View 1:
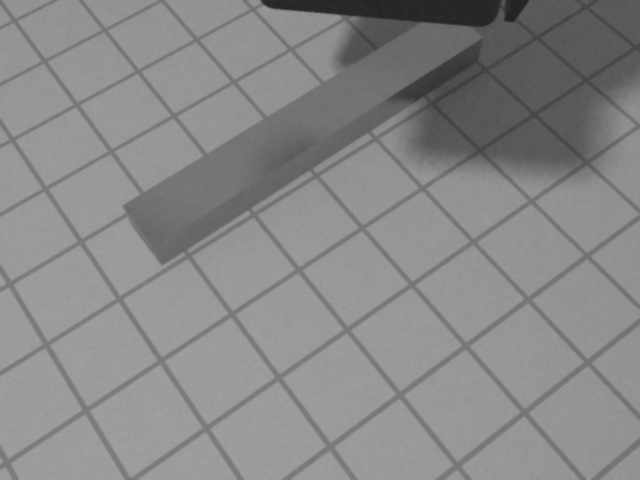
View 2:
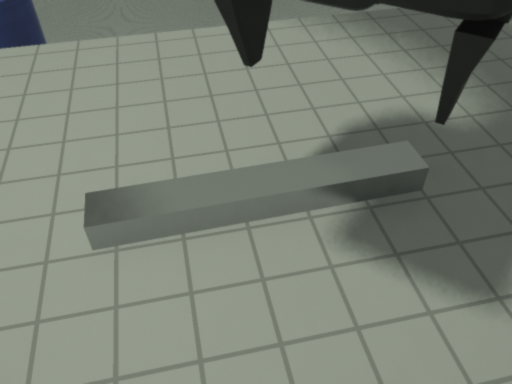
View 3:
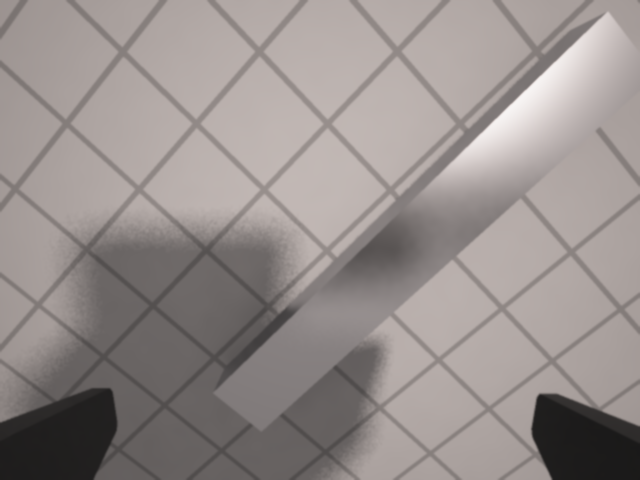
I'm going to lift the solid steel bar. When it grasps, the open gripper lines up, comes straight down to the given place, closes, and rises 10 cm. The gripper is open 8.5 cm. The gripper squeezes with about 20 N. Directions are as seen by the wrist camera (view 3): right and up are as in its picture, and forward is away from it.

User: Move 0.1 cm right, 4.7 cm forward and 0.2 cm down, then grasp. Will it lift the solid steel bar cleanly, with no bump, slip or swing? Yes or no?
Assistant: No

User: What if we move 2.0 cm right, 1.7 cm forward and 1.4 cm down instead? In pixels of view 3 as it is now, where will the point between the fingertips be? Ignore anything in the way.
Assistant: (401, 433)
